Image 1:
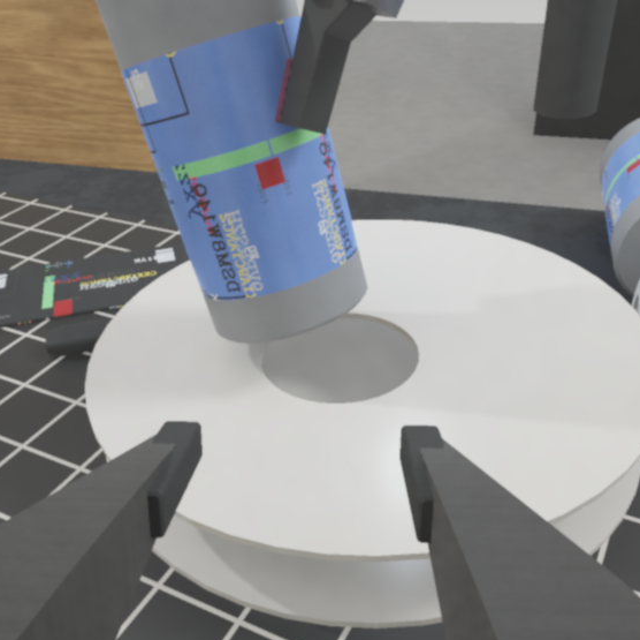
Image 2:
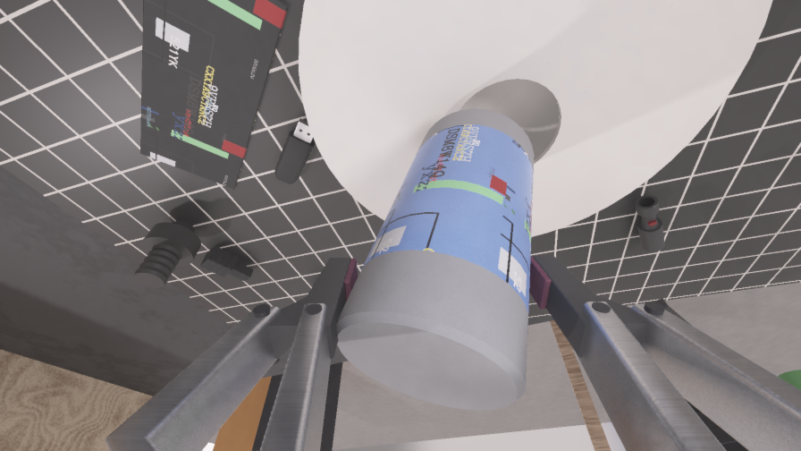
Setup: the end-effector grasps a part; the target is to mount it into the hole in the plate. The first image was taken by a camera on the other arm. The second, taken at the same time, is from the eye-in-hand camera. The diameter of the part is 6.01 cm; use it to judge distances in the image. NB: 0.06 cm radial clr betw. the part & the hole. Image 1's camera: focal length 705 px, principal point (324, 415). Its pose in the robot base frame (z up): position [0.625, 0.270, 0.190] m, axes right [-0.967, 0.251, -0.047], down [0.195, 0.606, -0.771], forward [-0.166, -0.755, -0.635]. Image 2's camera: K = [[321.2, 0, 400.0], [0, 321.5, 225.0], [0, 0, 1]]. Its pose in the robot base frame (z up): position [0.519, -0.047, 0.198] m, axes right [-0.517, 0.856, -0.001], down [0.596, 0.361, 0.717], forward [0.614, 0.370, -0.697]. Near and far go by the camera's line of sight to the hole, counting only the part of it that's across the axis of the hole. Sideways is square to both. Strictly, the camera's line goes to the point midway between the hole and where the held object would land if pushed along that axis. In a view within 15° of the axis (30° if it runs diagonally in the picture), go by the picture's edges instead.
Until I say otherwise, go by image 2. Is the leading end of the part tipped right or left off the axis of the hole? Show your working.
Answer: Leading end at (474, 159)
50 mm back along its center line: (458, 223)
If it were straight, that would be at (492, 225)
The difference has a component of 30.8 px left
At about 2.31 px/mm, that's 30.8 / 2.31 = 13.3 mm
Its tail end leans asin(13.3 / 50) = 15° that way, so its leading end points right
Answer: right
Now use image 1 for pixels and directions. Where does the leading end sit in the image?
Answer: (292, 310)
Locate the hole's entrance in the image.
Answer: (339, 354)
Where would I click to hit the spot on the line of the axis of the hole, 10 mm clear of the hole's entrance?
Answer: (338, 332)
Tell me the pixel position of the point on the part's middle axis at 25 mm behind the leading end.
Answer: (273, 247)
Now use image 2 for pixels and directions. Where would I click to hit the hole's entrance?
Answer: (503, 134)
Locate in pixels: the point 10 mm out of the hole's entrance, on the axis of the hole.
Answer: (507, 143)
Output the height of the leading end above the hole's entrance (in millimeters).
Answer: 15.6
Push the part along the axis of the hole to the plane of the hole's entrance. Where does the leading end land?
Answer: (470, 144)
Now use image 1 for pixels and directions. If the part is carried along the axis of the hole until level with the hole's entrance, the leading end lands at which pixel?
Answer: (295, 344)
